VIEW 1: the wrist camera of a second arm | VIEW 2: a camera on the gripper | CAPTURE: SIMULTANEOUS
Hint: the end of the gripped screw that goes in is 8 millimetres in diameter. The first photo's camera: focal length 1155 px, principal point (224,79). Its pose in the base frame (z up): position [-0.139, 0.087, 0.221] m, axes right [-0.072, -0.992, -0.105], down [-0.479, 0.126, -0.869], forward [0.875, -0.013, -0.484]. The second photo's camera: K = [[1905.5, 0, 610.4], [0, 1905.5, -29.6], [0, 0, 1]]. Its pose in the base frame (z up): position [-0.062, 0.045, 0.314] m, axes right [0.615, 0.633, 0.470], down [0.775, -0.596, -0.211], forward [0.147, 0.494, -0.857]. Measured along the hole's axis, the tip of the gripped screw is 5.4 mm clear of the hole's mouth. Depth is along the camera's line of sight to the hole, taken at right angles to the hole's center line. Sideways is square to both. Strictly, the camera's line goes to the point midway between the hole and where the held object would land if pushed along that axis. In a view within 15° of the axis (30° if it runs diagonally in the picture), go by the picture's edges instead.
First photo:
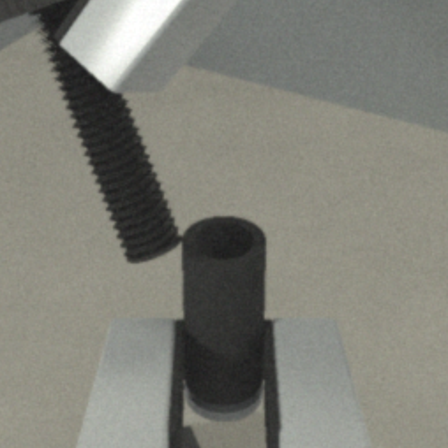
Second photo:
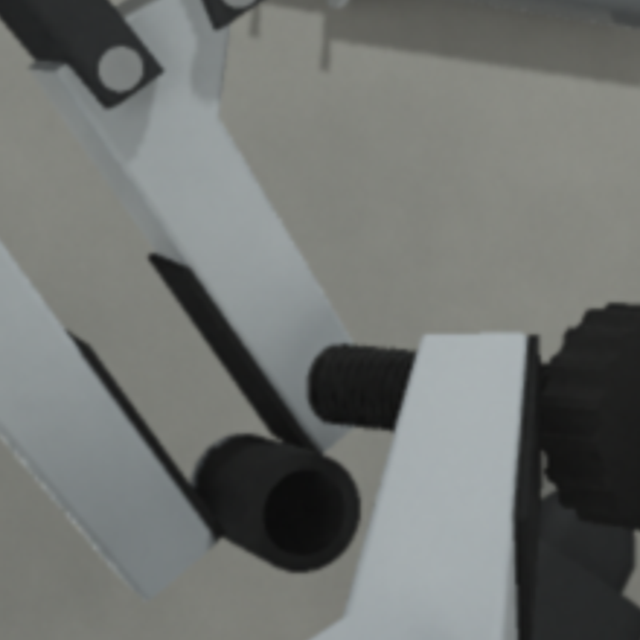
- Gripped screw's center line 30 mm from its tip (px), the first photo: (69,34)
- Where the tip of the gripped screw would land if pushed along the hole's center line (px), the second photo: (319,380)
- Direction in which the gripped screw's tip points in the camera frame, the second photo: [-0.79, 0.06, 0.61]
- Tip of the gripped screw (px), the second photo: (333,383)
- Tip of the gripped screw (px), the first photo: (154,250)
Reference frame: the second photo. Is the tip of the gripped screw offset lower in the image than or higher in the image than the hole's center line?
Higher
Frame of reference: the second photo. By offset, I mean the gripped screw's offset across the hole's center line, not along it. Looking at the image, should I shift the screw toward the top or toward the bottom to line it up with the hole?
Shift it toward the bottom of the image.
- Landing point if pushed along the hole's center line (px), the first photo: (156,284)
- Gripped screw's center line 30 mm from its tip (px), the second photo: (567,408)
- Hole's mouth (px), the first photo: (224,240)
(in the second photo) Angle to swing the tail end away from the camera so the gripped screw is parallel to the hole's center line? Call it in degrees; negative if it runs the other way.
-28
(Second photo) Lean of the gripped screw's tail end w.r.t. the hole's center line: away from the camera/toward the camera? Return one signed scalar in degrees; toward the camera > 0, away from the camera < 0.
-28
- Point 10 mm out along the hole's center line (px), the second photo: (330,523)
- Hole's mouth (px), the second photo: (304,512)
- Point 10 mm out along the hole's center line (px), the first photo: (224,180)
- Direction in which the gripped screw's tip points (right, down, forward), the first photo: [0.35, 0.93, 0.14]
